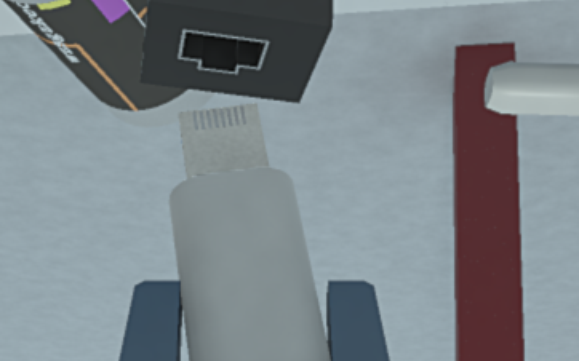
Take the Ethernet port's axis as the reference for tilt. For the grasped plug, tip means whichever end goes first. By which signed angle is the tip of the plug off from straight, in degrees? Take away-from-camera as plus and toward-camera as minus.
+15°
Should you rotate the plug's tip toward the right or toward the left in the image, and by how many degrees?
Toward the right, 10°
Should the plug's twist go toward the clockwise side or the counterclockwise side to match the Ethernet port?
clockwise
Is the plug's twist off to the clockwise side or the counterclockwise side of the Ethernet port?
counterclockwise
